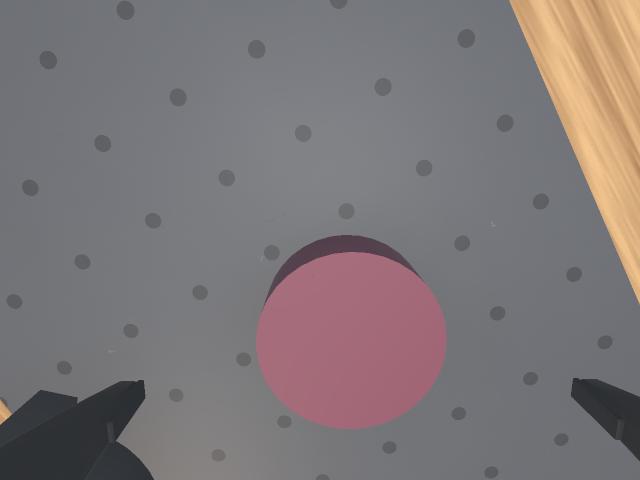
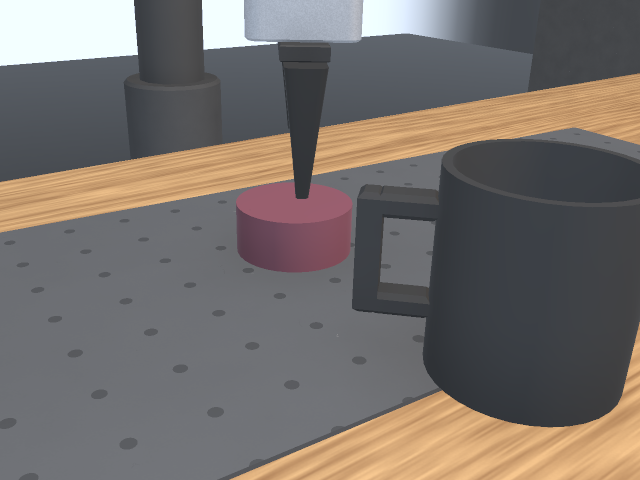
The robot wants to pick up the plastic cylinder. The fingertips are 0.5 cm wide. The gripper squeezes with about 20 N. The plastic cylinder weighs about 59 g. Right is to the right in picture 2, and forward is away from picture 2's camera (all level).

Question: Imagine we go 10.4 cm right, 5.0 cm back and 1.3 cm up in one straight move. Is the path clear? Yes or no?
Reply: No
